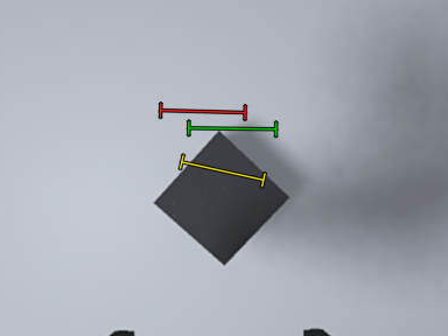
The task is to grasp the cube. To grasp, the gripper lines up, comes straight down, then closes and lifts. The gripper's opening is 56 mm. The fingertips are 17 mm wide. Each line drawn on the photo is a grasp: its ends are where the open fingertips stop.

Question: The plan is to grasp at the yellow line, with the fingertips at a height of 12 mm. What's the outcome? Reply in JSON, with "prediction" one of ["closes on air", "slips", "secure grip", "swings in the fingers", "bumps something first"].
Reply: {"prediction": "bumps something first"}
